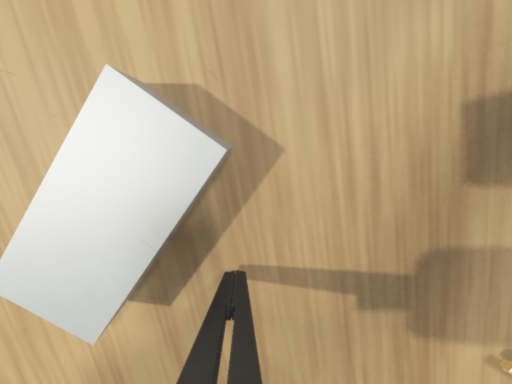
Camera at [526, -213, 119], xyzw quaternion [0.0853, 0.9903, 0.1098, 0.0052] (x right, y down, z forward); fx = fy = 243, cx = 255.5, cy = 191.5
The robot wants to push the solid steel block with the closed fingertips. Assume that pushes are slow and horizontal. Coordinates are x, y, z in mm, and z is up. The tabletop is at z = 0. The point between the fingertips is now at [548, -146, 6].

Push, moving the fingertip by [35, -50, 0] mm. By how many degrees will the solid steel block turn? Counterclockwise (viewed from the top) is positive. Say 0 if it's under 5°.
21

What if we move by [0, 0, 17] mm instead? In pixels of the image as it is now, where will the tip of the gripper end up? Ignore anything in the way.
[232, 298]
